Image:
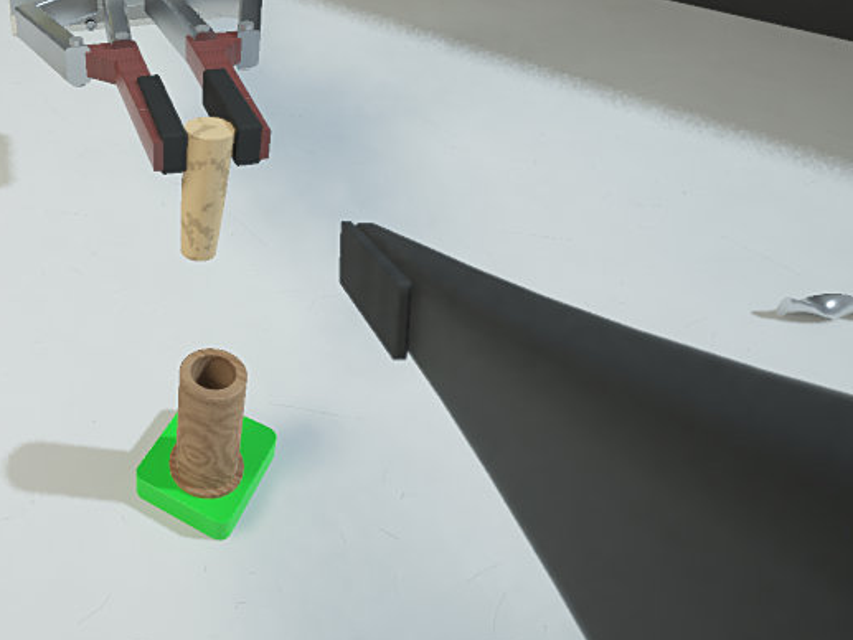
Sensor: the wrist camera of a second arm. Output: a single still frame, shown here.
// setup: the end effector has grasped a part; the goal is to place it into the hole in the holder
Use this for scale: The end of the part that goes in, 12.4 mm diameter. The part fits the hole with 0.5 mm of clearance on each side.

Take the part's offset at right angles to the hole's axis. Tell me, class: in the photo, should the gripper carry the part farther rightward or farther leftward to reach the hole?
It should carry it farther rightward.
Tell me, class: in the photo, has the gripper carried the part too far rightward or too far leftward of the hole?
It has carried it too far leftward.
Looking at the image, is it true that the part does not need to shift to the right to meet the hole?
No
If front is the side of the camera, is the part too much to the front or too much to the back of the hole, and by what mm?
Too much to the back, 21.0 mm.
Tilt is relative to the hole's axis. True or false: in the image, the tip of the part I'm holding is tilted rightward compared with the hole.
False
